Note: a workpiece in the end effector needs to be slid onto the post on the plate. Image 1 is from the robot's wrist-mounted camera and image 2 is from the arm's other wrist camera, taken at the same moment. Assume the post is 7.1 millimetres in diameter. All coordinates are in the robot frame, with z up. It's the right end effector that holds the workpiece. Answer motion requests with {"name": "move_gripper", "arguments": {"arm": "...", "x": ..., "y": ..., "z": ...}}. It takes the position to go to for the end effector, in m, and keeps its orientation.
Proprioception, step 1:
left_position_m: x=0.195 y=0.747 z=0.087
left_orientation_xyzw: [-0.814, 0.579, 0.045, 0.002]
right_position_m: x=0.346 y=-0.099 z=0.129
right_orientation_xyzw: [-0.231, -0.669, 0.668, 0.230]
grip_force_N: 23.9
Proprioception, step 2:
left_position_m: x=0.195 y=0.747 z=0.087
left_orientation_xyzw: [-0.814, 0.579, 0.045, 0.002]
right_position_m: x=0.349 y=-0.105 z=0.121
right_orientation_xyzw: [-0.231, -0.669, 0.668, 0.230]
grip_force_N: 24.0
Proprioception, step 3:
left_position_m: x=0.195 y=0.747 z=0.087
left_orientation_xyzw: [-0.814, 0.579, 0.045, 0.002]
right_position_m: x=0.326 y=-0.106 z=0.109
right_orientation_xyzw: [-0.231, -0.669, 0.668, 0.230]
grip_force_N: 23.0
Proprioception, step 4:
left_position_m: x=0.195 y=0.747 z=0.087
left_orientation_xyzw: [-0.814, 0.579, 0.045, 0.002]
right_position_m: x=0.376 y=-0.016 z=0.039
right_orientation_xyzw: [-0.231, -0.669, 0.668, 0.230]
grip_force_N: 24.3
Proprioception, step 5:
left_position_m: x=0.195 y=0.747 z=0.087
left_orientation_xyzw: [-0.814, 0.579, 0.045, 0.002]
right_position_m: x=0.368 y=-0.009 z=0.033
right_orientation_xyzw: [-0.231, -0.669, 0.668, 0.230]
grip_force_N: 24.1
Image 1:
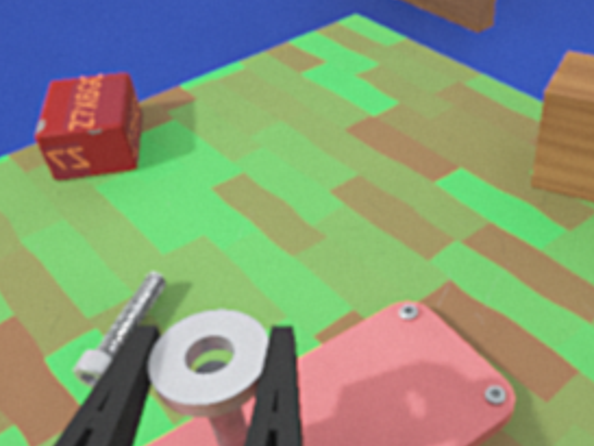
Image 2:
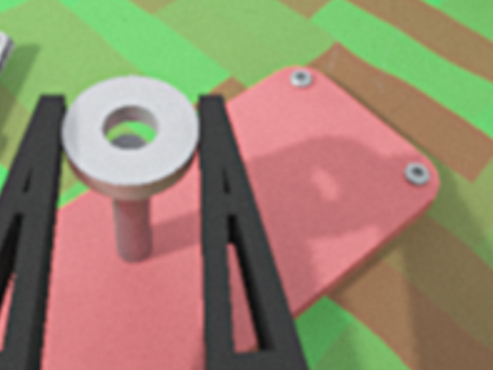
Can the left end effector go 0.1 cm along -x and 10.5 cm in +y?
{"name": "move_gripper", "arguments": {"arm": "left", "x": 0.194, "y": 0.852, "z": 0.087}}

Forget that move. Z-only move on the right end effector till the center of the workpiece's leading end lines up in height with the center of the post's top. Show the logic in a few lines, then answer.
Now at x=0.368 y=-0.009 z=0.033
Move by x=0.000 y=0.000 z=-0.001
x: 0.368 + 0.000 = 0.368
y: -0.009 + 0.000 = -0.009
z: 0.033 - 0.001 = 0.032
=> {"name": "move_gripper", "arguments": {"arm": "right", "x": 0.368, "y": -0.009, "z": 0.032}}

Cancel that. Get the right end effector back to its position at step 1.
{"name": "move_gripper", "arguments": {"arm": "right", "x": 0.346, "y": -0.099, "z": 0.129}}
